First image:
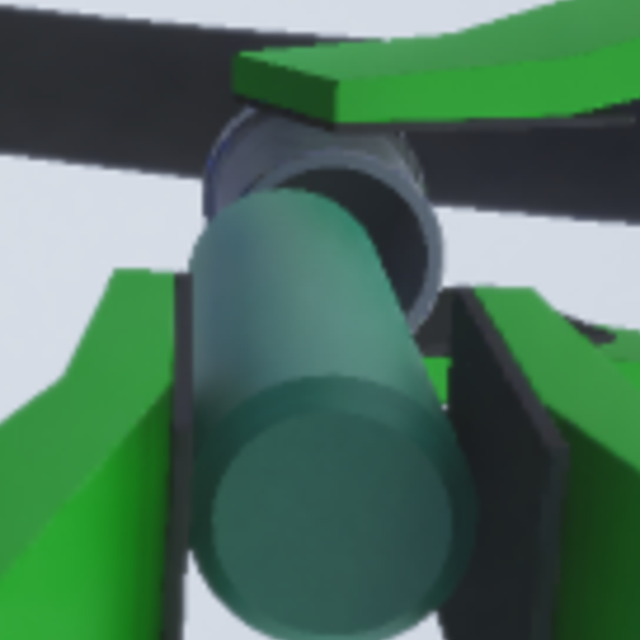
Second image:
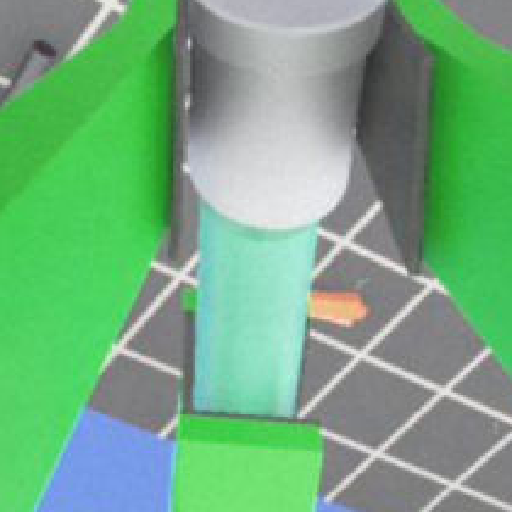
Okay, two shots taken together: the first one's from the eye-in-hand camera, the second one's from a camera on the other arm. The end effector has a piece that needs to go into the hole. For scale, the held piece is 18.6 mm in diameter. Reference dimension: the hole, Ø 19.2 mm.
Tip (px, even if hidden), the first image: (281, 279)
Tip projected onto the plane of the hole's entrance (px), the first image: (277, 256)
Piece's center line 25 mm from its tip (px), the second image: (253, 282)
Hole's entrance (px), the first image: (331, 259)
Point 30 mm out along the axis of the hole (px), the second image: (256, 291)
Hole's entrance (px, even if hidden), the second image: (266, 165)

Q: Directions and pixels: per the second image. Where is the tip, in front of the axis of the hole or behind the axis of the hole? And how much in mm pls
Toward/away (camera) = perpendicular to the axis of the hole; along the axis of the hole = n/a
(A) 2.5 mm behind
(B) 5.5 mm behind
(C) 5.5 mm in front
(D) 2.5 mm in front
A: B

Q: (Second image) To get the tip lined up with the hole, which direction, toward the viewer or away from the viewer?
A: Toward
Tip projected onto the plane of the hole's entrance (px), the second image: (264, 137)
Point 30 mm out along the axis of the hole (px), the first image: (356, 334)
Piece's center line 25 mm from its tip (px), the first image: (295, 346)
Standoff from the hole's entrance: 10.5 mm
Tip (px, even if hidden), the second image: (261, 184)
